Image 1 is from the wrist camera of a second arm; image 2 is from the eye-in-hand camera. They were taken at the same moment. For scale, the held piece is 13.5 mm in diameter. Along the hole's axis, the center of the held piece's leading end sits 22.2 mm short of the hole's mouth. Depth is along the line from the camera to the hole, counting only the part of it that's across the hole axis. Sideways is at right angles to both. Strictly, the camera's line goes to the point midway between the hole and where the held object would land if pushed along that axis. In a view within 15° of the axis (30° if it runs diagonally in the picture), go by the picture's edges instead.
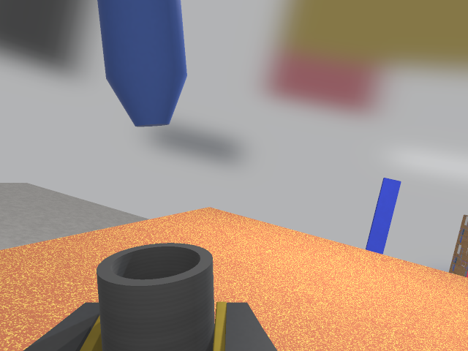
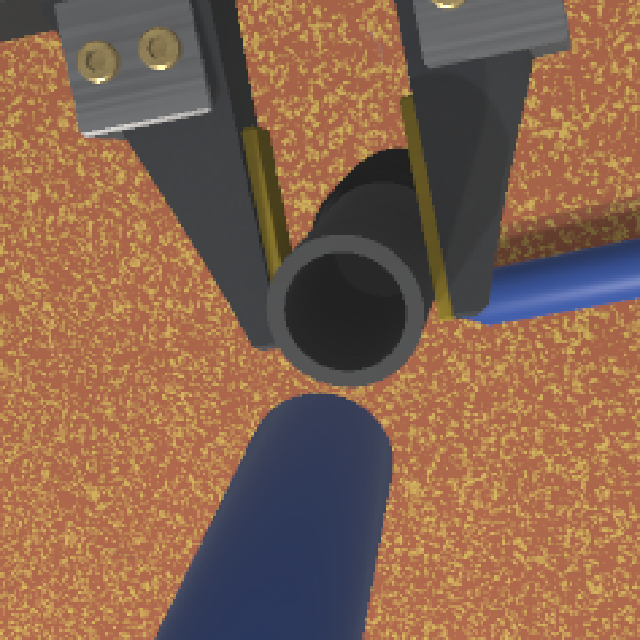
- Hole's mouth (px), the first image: [156, 260]
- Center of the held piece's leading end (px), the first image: [152, 125]
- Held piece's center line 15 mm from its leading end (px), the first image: [143, 35]
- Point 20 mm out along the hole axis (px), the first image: [150, 138]
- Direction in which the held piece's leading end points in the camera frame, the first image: [0.07, 0.99, 0.11]
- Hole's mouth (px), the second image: [344, 312]
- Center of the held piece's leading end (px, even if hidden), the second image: [331, 428]
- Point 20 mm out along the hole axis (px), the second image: [312, 367]
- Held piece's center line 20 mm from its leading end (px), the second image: [302, 517]
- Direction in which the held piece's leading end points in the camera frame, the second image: [0.05, -0.29, 0.96]
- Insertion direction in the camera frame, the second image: [0.10, -0.29, 0.95]
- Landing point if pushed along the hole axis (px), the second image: [364, 358]
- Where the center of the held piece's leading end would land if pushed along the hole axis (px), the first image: [158, 248]
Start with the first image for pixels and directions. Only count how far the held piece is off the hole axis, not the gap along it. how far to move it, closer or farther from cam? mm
closer, 6 mm
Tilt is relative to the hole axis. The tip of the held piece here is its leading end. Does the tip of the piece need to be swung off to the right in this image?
No.
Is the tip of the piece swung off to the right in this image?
Yes.
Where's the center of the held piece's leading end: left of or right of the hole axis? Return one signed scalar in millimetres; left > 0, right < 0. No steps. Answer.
0
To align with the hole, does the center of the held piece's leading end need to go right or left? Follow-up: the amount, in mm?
0 mm
